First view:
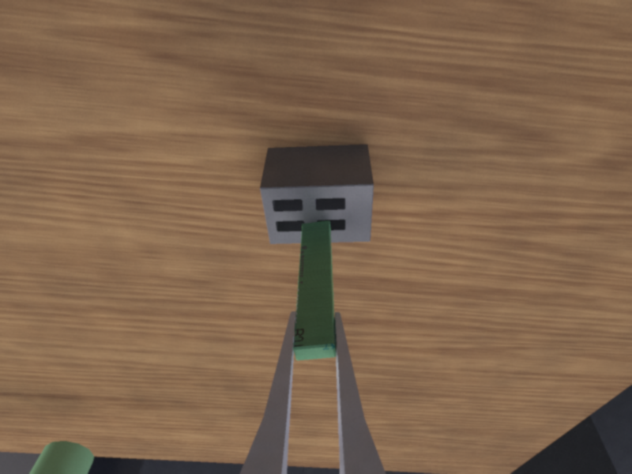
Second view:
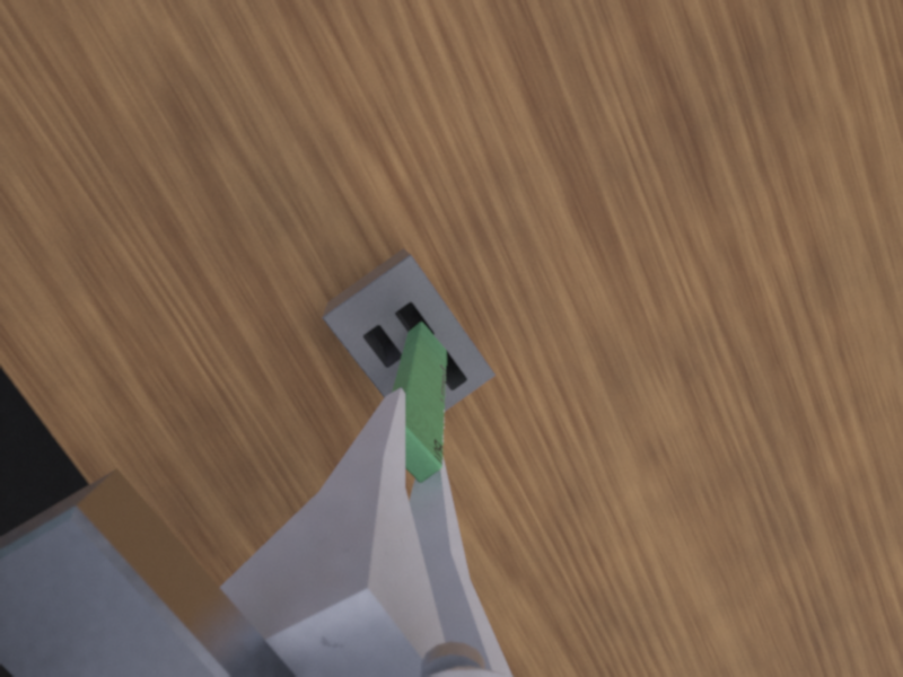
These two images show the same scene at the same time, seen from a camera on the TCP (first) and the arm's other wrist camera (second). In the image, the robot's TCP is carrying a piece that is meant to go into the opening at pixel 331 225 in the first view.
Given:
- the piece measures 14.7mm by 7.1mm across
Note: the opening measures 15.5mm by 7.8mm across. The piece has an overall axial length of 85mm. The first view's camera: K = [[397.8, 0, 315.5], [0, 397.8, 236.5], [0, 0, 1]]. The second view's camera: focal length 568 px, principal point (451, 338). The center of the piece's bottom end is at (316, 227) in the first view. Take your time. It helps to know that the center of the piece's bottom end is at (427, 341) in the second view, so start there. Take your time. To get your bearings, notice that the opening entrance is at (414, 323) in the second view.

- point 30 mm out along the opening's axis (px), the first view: (332, 266)
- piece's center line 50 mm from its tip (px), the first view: (315, 288)
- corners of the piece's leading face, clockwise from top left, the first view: (303, 223), (328, 221), (329, 230), (305, 232)
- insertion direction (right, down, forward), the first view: [0.02, -0.69, 0.73]
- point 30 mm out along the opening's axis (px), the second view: (423, 341)
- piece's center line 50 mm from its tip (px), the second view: (419, 394)
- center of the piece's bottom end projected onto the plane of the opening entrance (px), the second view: (427, 340)
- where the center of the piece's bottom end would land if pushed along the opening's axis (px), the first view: (316, 225)
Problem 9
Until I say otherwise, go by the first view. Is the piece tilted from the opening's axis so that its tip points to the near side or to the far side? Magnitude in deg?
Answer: far side, 10°
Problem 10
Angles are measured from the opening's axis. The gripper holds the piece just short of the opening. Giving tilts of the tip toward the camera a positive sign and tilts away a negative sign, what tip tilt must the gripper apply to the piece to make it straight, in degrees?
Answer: +10°
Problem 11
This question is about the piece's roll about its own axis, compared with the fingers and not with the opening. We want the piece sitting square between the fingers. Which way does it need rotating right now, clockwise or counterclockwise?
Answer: It needs rotating clockwise, by 9°.
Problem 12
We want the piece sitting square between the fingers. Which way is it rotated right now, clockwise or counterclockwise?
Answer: Right now it's rotated counterclockwise, by 9°.
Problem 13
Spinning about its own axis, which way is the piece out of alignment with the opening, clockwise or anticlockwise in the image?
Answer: It's out anticlockwise.
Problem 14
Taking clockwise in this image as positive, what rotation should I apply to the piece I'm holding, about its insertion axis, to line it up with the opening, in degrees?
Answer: +5°
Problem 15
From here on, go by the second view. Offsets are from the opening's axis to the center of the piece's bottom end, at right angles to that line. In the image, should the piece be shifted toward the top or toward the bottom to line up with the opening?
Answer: Toward the top
